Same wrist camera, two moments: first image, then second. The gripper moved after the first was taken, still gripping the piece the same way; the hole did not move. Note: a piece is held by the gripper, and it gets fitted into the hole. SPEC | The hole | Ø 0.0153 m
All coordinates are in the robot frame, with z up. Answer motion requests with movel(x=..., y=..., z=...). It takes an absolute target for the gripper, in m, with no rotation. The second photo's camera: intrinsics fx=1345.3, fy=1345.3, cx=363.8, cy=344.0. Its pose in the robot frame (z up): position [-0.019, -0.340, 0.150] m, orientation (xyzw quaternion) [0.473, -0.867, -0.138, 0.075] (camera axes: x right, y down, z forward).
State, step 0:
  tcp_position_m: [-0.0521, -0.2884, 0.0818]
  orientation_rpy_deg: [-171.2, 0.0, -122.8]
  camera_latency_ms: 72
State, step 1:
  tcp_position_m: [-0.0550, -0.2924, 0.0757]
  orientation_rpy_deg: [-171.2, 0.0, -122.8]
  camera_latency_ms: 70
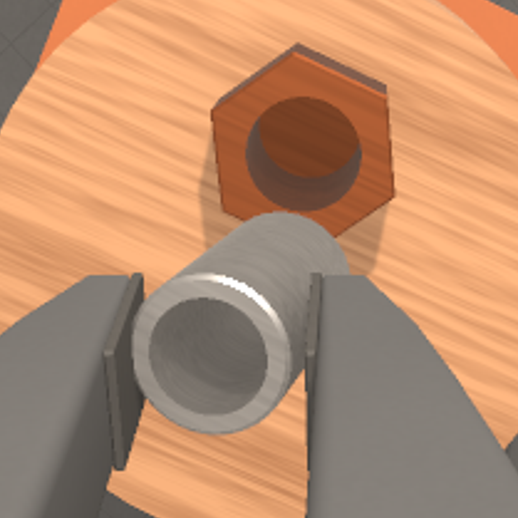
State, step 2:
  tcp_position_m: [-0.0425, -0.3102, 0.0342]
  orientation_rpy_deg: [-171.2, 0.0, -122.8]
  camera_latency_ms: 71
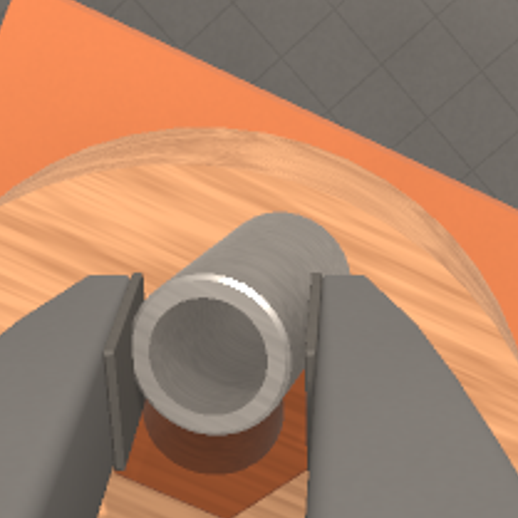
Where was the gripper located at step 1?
[-0.0550, -0.2924, 0.0757]
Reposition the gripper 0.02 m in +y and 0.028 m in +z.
movel(x=-0.0425, y=-0.2902, z=0.0622)
